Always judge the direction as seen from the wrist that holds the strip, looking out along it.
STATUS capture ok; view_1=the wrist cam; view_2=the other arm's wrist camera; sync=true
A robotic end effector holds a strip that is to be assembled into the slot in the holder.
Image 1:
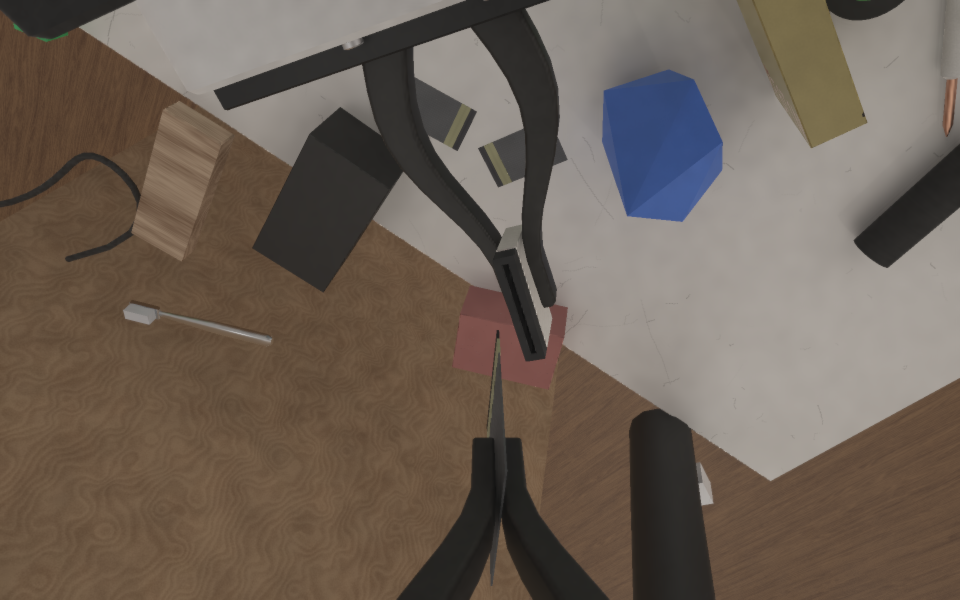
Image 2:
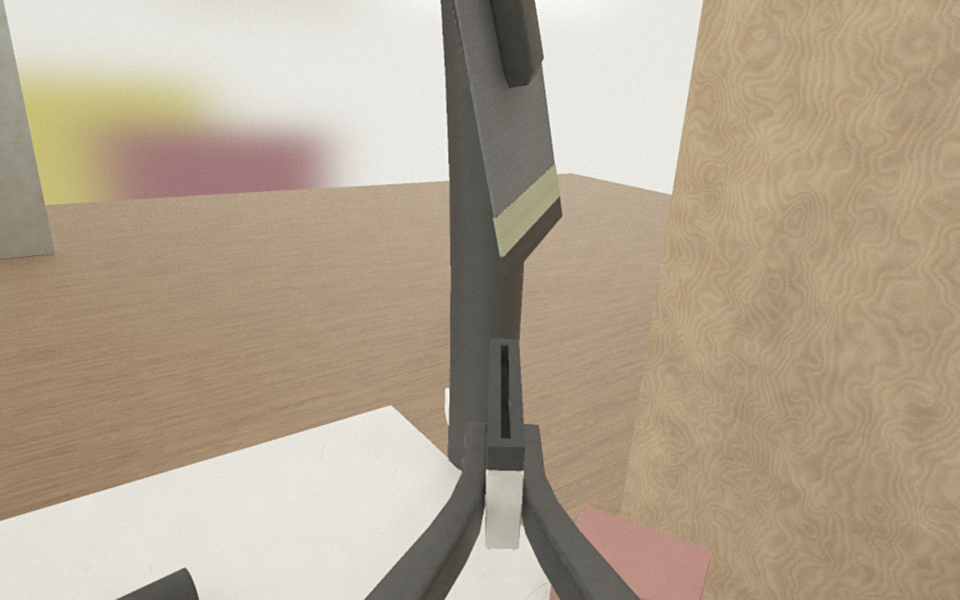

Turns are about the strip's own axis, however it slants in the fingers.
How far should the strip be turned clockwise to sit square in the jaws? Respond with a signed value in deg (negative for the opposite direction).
-5
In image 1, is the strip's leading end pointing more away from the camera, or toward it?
away
